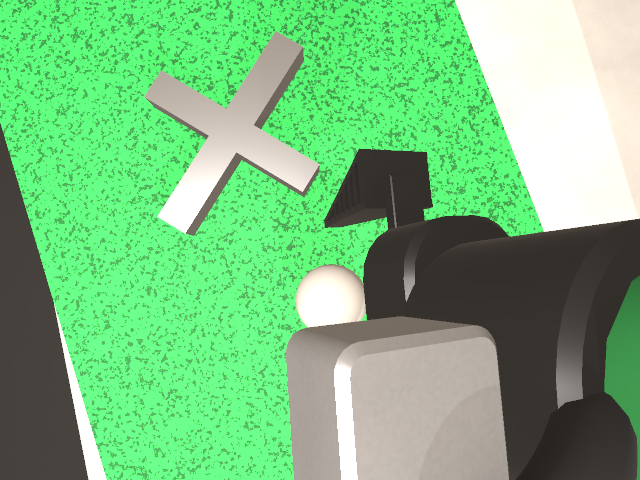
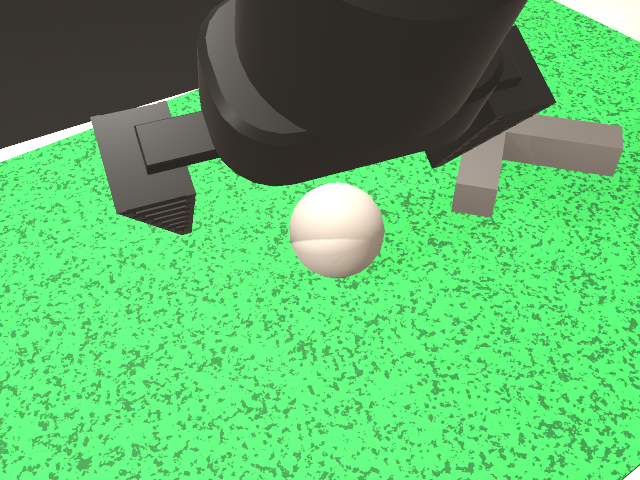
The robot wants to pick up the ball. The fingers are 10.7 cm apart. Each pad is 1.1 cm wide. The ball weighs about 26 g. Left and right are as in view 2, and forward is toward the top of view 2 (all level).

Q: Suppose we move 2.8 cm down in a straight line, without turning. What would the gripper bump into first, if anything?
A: Nothing
